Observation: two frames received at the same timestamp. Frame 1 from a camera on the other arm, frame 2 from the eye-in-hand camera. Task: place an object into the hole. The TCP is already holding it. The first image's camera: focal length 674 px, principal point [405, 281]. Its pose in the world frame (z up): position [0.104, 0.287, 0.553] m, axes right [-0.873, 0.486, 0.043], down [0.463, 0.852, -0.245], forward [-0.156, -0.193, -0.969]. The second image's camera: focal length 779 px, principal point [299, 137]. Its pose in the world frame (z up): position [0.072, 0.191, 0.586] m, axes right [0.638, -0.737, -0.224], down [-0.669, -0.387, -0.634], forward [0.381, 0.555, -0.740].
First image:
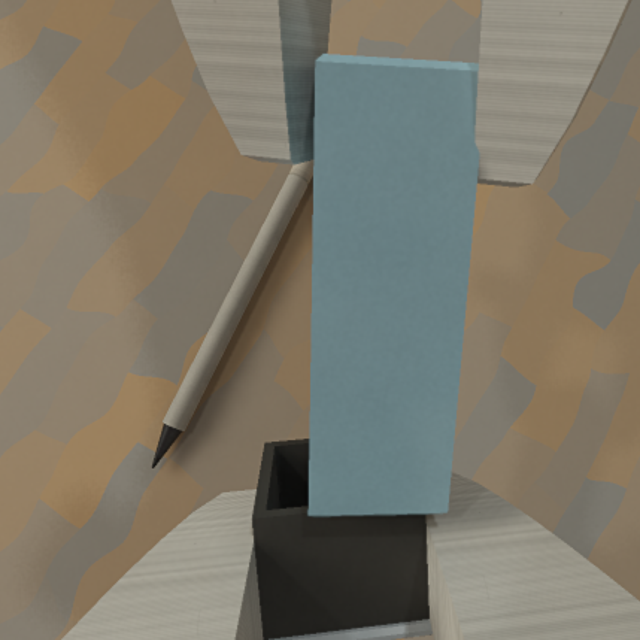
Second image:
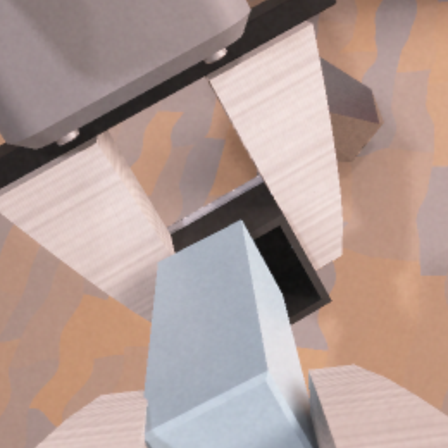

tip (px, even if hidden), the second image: [221, 277]
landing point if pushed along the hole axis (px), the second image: [219, 273]
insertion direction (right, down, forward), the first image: [0.04, 0.98, 0.21]
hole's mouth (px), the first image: [337, 468]

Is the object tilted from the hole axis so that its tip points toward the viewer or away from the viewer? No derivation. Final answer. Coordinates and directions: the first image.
away

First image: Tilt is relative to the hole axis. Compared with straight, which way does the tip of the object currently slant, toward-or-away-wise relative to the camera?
Away from the camera
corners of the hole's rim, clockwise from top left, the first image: [274, 446], [394, 435], [411, 495], [265, 510]
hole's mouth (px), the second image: [258, 287]
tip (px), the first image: [374, 478]
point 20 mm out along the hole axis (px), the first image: [330, 360]
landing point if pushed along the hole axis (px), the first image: [374, 489]
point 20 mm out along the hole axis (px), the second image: [277, 332]

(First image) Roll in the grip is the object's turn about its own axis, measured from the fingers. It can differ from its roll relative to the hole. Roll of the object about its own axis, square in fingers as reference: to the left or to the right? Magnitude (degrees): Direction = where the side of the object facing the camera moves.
23° right
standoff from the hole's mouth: 2.0 mm
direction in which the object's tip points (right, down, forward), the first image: [-0.06, 0.95, 0.30]

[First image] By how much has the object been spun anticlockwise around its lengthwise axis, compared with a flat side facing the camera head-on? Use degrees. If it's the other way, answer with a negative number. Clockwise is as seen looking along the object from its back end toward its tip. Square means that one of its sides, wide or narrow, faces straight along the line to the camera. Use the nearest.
5

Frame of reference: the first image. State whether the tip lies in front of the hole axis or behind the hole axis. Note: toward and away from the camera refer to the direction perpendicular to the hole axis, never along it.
in front

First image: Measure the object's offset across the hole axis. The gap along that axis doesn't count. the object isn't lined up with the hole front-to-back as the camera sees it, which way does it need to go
back, away from the camera

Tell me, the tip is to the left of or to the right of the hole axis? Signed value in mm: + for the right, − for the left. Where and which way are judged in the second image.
-7.1
